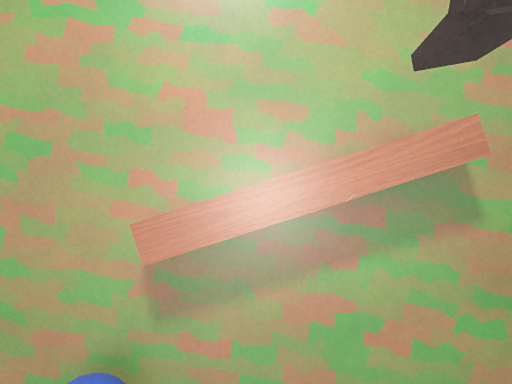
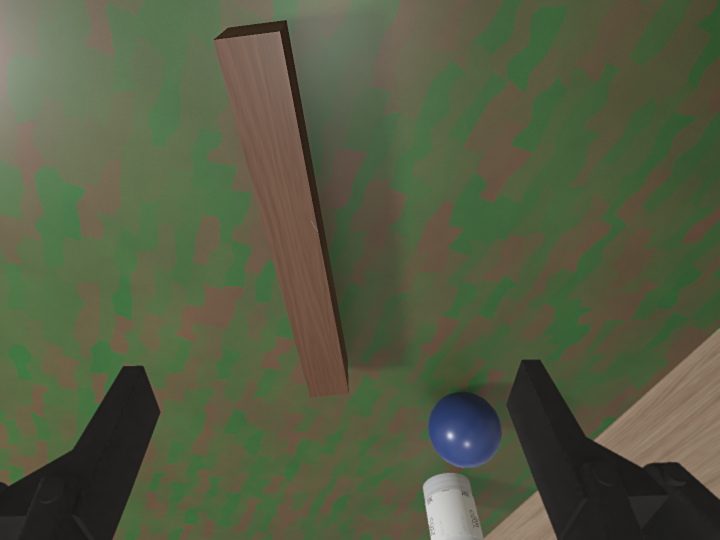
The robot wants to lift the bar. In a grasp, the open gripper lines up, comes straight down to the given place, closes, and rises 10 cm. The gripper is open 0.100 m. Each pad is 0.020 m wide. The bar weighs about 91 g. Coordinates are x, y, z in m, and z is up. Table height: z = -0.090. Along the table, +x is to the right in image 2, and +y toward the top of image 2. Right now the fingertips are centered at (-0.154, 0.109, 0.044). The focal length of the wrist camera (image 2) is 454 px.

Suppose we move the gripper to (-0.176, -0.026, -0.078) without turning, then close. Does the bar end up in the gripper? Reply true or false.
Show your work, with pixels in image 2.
Open fingertips: (233, 376) and (383, 373)
Their height above the table: 0.012 m
Way in: clear.
The fingers overlap it by 0.017 m from their tips.
Width at the pads: 0.025 m
Once gripped, the pads press on it head-on.
Weight: about 91 g
Center of mass: (300, 248), 0.101 m horizontally from the middle of where it's gripped
The pads can hold that.
Answer: true
